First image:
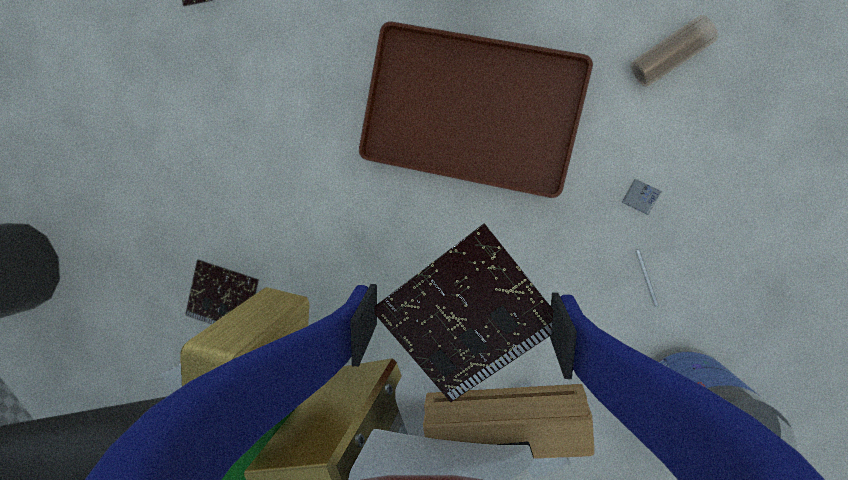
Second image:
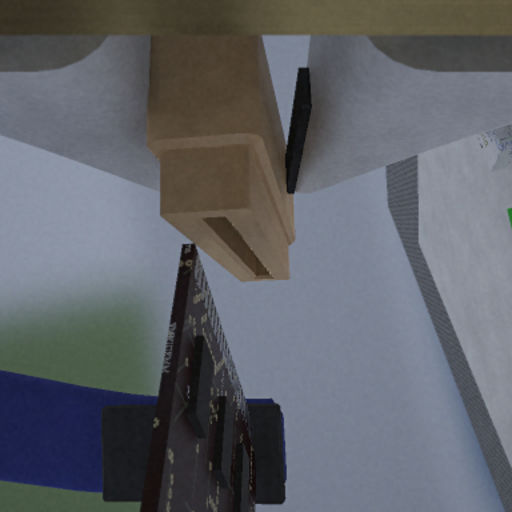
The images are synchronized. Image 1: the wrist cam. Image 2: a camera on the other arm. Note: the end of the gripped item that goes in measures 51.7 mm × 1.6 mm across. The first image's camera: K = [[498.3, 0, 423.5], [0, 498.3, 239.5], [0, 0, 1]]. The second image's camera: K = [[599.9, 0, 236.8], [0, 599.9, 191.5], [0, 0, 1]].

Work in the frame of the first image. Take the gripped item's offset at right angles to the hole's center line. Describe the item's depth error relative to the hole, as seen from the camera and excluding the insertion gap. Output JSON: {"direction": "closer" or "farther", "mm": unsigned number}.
{"direction": "closer", "mm": 3.5}
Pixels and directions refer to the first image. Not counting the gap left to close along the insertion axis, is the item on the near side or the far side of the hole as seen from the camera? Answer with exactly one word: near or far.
near
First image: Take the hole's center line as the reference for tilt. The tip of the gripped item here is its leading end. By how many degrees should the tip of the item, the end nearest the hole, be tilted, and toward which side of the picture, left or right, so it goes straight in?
31.6° to the left
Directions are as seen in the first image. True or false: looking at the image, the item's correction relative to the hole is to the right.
False
